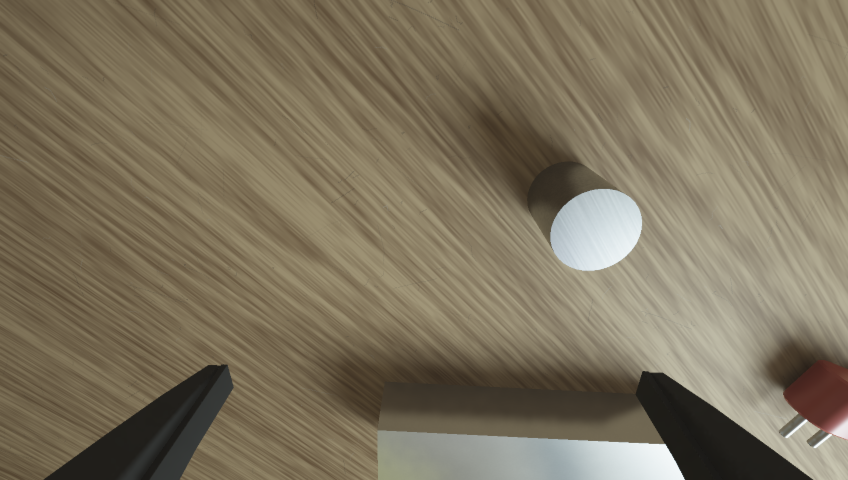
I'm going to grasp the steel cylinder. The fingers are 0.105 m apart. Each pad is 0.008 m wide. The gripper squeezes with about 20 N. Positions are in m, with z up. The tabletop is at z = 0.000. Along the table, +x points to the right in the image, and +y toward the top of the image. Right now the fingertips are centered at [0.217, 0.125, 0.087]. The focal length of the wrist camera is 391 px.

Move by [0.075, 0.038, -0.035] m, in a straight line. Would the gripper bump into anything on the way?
No

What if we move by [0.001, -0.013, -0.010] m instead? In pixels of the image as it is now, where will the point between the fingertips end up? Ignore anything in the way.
[433, 386]

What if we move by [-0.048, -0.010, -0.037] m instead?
[298, 318]

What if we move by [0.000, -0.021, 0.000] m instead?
[431, 436]
